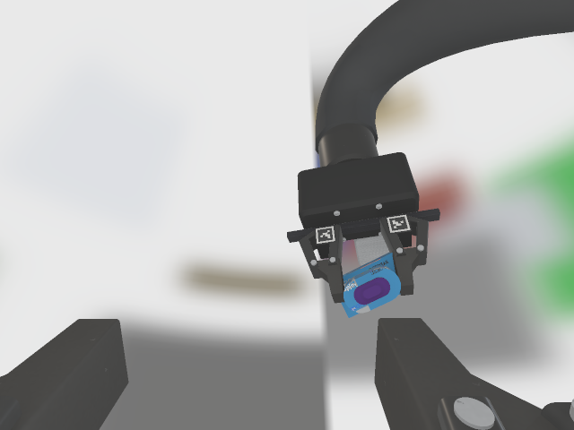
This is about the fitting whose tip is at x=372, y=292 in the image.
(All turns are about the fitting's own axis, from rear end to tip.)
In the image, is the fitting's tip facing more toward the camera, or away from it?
Toward
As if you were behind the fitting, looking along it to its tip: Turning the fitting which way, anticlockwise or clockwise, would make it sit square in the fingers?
Anticlockwise
